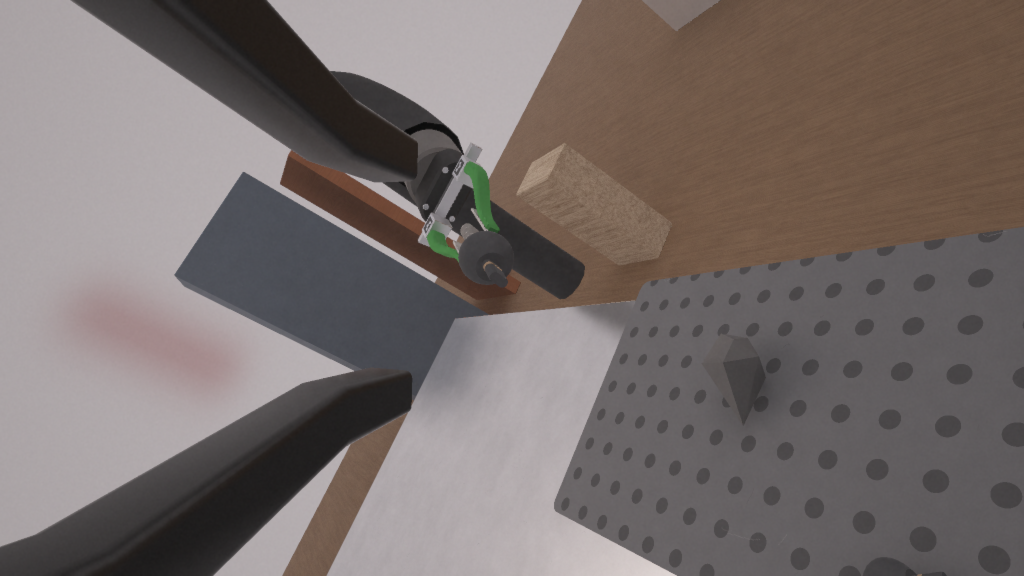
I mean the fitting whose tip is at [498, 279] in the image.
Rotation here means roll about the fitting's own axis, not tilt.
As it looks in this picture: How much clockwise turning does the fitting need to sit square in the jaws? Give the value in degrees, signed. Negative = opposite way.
-14

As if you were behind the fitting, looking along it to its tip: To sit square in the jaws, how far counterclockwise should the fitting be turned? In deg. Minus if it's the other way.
-14

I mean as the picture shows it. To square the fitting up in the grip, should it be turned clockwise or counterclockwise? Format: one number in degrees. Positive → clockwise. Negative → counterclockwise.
-14
